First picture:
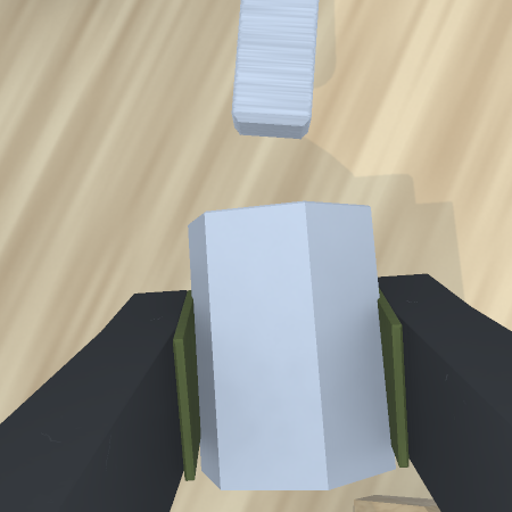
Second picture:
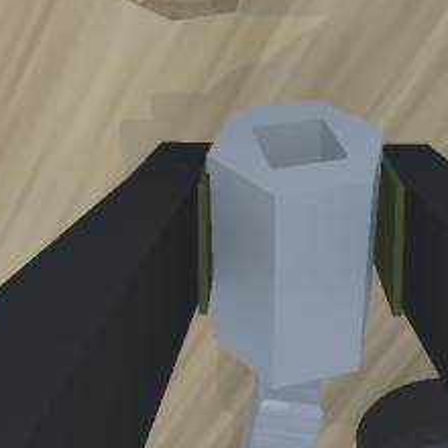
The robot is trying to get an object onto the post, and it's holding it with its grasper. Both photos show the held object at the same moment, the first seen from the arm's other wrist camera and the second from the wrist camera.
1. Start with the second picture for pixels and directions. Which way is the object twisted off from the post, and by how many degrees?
Counterclockwise, 15°
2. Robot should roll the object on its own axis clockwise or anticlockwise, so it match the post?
clockwise
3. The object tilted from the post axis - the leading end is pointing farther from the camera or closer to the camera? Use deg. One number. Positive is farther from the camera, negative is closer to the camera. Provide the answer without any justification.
2
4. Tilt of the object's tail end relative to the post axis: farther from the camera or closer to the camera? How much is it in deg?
2° closer
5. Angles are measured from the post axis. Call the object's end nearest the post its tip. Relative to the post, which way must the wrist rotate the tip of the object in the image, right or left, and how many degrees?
Left, 8 degrees
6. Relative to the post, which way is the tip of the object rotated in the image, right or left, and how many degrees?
Right, 8 degrees
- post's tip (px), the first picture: (270, 130)
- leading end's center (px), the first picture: (276, 214)
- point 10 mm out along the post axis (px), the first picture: (266, 190)
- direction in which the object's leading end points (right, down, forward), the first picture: [-0.07, -0.98, 0.18]
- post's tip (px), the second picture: (291, 379)
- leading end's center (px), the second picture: (293, 322)
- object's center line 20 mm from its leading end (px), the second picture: (295, 237)
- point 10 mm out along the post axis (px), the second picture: (299, 341)
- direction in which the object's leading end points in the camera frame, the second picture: [0.00, 0.92, 0.40]
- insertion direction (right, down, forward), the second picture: [-0.14, 0.91, 0.39]
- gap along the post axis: 13.8 mm
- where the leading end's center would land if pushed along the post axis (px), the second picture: (281, 375)
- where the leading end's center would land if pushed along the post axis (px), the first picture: (281, 132)
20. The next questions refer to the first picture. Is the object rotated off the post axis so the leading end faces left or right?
left
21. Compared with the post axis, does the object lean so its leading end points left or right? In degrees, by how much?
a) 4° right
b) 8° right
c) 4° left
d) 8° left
d
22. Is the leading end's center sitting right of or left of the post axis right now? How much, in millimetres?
1.9 mm right
